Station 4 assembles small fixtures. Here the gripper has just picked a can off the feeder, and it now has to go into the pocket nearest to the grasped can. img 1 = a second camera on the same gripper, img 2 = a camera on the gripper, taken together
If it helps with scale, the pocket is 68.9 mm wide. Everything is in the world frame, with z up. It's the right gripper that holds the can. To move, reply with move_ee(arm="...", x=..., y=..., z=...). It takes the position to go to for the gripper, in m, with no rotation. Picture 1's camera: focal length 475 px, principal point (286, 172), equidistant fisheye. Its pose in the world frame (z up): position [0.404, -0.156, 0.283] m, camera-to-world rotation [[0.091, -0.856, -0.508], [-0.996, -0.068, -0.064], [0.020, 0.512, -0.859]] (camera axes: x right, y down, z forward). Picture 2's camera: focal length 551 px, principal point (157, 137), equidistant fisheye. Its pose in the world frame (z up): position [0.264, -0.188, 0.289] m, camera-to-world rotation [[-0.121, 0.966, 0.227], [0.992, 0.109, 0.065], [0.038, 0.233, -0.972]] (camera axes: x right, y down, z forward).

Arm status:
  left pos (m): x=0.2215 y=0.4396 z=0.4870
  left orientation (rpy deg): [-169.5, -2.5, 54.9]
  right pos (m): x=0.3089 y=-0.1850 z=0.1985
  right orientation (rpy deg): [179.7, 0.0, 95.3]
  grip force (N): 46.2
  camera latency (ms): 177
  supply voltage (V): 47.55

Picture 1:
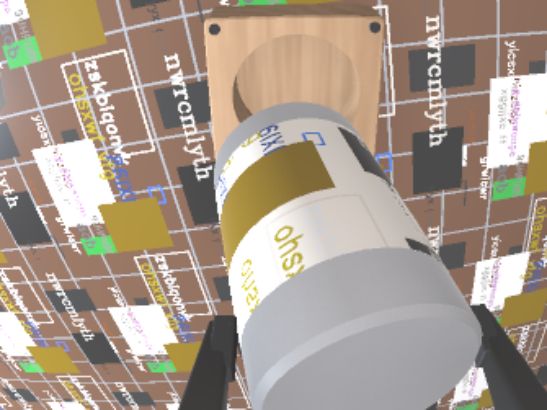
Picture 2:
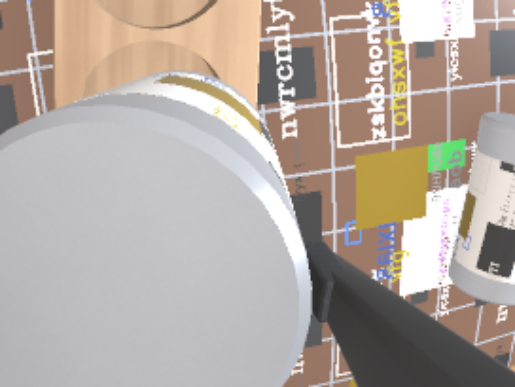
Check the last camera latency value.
177 ms

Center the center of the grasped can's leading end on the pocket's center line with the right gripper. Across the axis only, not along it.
move_ee(arm="right", x=0.3097, y=-0.1909, z=0.1985)

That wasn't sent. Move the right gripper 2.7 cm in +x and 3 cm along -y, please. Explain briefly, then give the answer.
Now at x=0.3089 y=-0.1850 z=0.1985
Move by x=0.0270 y=-0.0300 z=0.0000
x: 0.3089 + 0.0270 = 0.3359
y: -0.1850 - 0.0300 = -0.2150
z: 0.1985 + 0.0000 = 0.1985
Answer: move_ee(arm="right", x=0.3359, y=-0.2150, z=0.1985)
